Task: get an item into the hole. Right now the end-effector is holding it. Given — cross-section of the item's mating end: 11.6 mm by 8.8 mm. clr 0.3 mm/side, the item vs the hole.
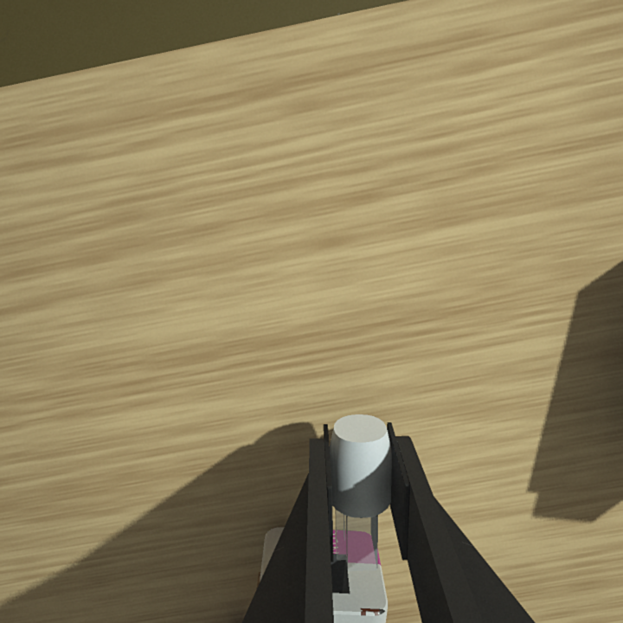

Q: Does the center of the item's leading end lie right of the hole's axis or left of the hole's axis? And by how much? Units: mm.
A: 5.8 mm right
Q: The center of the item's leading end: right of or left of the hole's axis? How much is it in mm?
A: 5.8 mm right
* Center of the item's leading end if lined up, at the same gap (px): (335,545)
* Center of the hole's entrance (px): (332,572)
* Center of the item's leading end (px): (359,551)
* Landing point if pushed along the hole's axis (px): (356,579)
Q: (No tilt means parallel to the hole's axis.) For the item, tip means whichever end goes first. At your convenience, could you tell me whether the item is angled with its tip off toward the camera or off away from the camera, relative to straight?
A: Away
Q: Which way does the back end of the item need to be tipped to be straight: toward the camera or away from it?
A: The back end needs to be tipped away from the camera.
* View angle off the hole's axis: 47°
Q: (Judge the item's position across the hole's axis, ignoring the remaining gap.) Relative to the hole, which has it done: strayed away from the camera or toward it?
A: toward
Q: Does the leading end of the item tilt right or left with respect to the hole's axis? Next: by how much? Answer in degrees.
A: 5° right
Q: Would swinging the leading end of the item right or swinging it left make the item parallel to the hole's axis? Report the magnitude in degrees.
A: 5° left
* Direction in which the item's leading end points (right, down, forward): [0.03, 0.95, 0.31]
